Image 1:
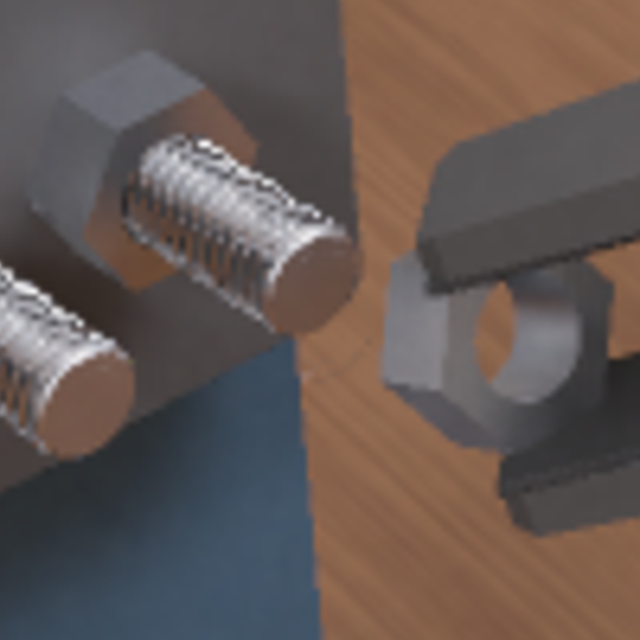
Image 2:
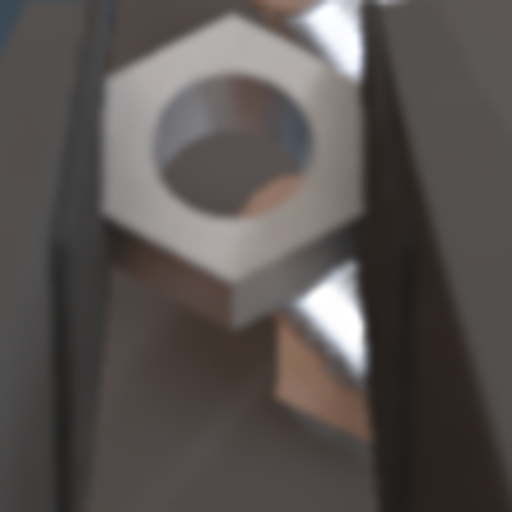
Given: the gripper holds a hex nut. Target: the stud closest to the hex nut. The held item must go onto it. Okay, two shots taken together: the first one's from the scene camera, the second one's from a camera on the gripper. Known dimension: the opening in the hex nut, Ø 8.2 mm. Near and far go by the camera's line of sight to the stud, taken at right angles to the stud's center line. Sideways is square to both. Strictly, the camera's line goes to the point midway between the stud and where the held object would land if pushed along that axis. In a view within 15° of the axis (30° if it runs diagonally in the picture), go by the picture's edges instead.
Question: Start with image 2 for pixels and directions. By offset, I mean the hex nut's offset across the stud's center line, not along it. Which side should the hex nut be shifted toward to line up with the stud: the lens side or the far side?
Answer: the far side

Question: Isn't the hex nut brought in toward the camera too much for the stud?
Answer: Yes

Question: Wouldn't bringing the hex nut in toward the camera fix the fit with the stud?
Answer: No

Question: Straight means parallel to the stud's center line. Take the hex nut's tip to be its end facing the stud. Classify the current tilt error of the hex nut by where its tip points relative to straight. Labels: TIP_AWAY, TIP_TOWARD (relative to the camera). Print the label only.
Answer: TIP_AWAY

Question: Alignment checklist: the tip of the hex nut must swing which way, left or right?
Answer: right

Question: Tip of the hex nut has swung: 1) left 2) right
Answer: 1
